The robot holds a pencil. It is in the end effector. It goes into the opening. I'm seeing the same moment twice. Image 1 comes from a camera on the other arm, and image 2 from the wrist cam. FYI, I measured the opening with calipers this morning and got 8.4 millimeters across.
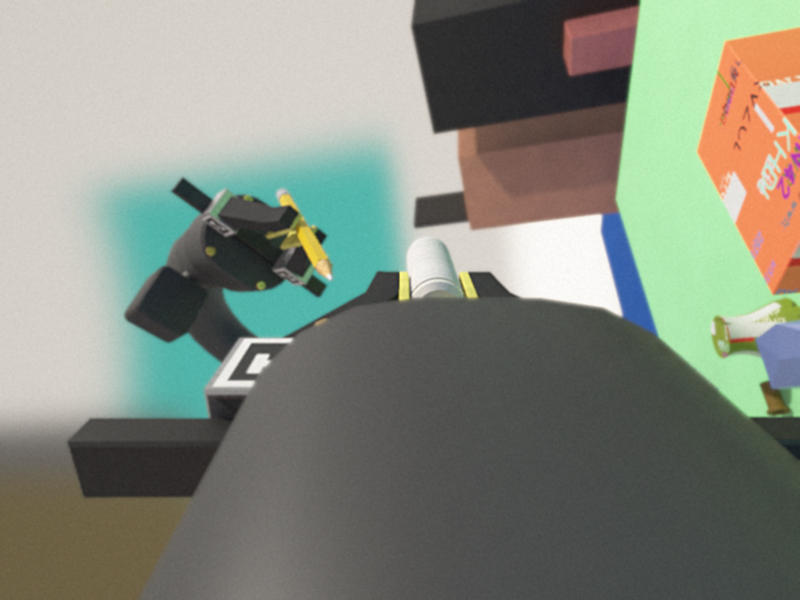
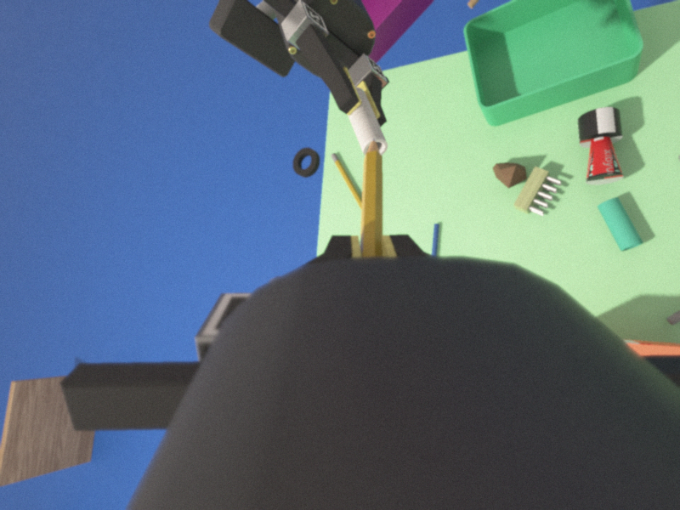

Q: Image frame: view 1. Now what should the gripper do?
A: Tilt the pencil's back end 21° right and 2° away from the camera, pivoting on its leading end. Shift the pencil 31 mm right and 22 mm toward the camera. Then push it straight in.
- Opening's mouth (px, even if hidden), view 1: x=428, y=257
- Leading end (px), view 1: x=331, y=279
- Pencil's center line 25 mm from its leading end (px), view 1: x=317, y=256
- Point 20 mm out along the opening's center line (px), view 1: x=425, y=241
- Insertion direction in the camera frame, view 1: [0.01, 0.36, -0.93]
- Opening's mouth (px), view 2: x=375, y=149
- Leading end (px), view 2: x=373, y=138
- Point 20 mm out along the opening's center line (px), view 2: x=387, y=177
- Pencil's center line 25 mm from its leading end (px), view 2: x=372, y=177
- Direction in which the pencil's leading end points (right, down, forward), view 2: [0.05, -0.75, 0.66]
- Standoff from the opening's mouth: 28 mm
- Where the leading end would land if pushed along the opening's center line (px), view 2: x=354, y=93
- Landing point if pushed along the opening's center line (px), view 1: x=320, y=308
